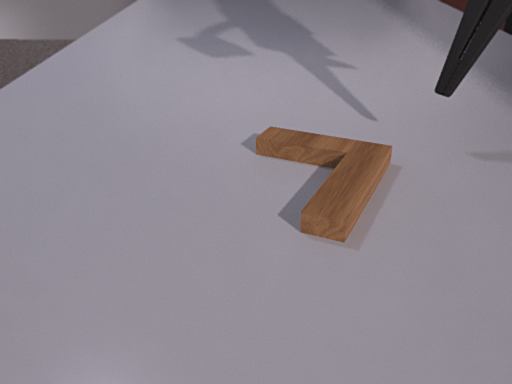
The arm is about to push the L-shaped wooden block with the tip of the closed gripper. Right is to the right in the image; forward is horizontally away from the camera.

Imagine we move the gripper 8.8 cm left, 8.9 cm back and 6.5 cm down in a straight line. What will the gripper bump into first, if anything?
The L-shaped wooden block
